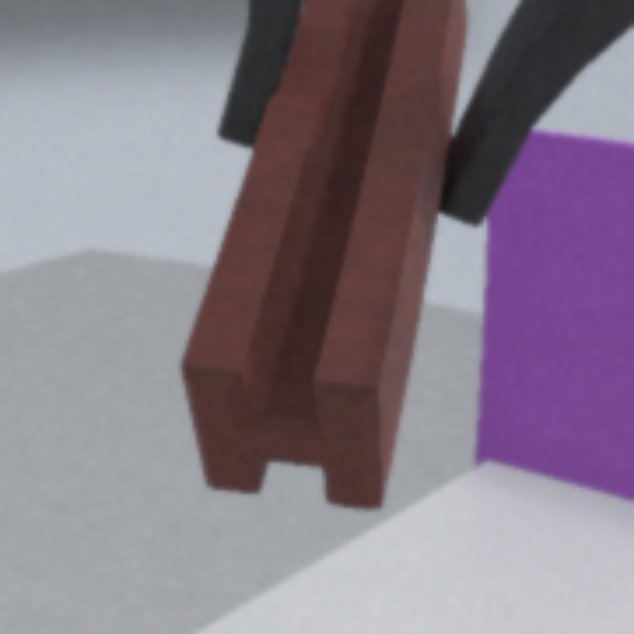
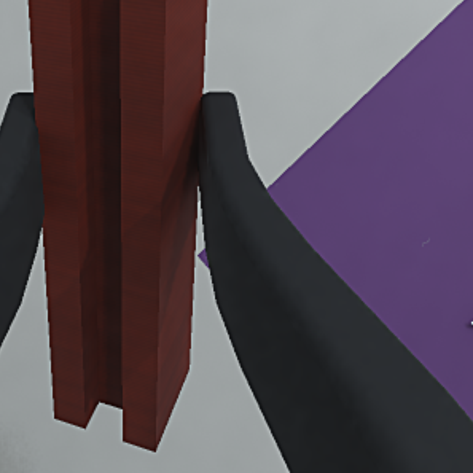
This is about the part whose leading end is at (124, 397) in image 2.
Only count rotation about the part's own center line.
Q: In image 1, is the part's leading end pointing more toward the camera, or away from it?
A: Toward

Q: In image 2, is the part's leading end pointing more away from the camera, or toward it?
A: Away

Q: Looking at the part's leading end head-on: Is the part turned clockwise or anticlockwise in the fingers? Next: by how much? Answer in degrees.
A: 20.2° anticlockwise

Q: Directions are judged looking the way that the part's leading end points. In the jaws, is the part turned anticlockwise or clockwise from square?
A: Clockwise
